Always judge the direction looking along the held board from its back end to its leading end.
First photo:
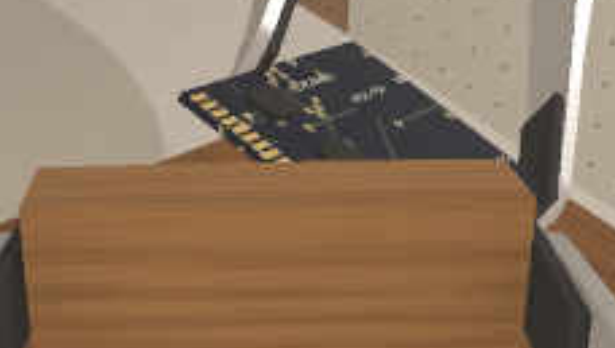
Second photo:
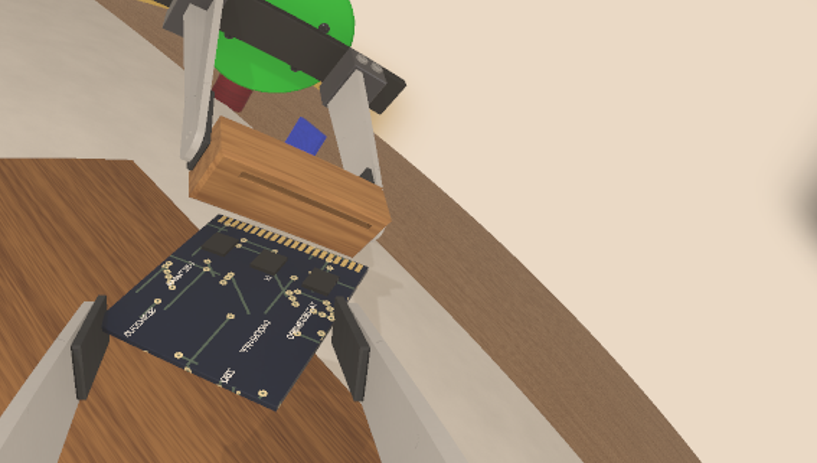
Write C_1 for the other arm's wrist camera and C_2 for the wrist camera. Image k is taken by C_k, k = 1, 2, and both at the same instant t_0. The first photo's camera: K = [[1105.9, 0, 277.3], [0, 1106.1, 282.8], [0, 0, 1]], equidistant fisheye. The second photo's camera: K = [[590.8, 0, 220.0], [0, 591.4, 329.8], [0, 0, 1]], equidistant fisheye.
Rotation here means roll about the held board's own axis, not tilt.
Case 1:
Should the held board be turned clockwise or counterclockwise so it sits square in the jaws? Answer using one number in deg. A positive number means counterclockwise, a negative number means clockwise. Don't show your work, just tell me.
+3
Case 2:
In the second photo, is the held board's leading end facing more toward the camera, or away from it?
Away
